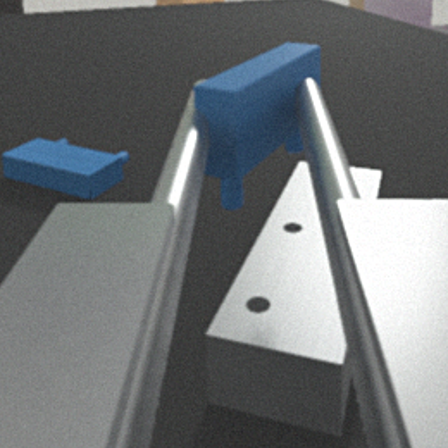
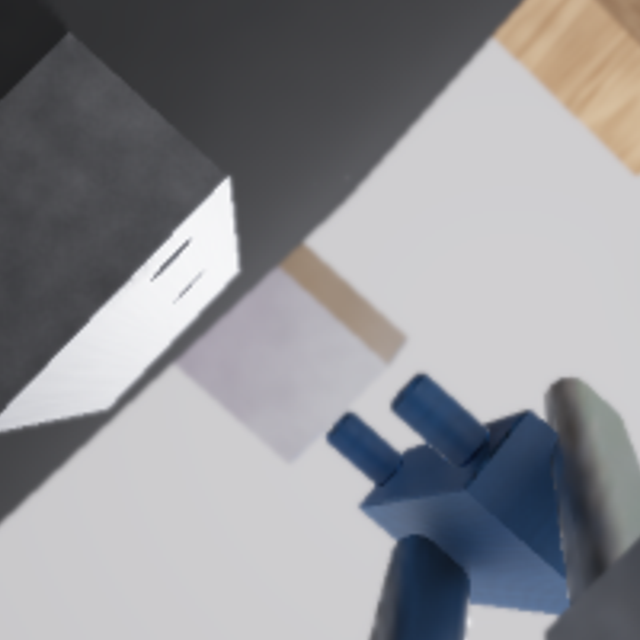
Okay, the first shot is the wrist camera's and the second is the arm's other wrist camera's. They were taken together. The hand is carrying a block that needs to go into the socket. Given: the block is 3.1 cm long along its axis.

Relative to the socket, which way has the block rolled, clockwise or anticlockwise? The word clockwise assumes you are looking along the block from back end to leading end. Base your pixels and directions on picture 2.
Clockwise
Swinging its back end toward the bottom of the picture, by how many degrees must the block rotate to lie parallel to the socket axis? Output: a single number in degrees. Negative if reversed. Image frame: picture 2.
0
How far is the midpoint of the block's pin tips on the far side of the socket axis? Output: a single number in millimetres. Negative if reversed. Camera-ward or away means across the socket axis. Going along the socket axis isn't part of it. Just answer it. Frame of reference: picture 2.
-1.0
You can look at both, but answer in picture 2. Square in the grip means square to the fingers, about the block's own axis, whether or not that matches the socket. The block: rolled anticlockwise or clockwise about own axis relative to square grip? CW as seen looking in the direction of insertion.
Clockwise
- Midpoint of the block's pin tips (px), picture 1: (266, 175)
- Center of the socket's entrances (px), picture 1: (277, 261)
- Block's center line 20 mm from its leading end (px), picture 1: (265, 103)
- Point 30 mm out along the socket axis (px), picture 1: (277, 159)
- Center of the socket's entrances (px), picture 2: (181, 274)
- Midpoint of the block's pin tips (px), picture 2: (366, 407)
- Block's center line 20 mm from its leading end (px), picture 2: (492, 520)
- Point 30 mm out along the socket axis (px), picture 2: (378, 449)
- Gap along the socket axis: 25.5 mm
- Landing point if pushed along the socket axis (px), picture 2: (197, 256)
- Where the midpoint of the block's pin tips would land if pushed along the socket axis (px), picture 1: (267, 262)
